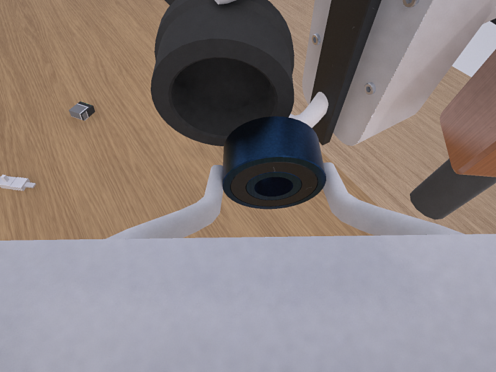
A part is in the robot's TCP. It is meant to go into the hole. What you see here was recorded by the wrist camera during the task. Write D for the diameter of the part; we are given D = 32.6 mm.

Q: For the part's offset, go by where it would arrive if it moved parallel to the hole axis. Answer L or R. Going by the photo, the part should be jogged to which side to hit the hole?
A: L
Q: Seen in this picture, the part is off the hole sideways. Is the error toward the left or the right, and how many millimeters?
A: Toward the right, 15.6 mm
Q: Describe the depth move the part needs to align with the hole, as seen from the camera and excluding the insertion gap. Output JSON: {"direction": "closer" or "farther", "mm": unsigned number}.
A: {"direction": "closer", "mm": 11.5}
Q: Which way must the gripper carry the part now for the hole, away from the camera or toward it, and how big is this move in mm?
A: Toward the camera, 11.5 mm.
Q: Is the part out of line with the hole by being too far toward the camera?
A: No
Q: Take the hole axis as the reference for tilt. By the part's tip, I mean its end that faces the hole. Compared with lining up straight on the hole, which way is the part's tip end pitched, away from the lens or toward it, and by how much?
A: Away from the lens, 3°
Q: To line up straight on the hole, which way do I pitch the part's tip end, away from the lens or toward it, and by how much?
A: Toward the lens, 3°
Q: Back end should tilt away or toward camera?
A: away
